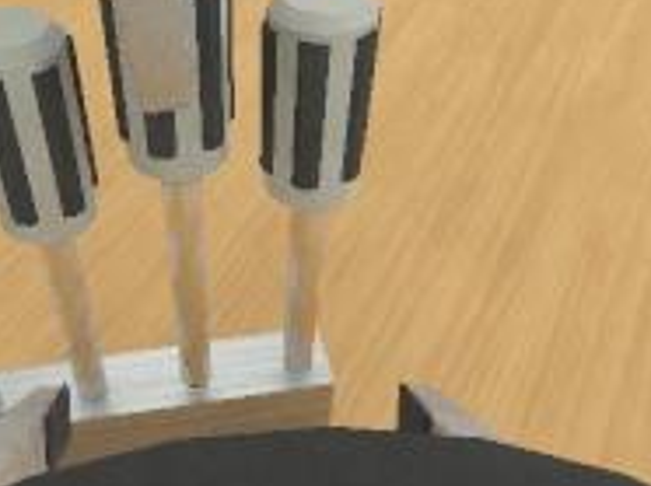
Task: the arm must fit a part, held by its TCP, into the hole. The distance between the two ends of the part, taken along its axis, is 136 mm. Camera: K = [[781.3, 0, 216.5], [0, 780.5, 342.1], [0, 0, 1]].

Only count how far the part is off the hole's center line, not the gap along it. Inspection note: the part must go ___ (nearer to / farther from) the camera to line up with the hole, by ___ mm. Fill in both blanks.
Farther from, 3.9 mm
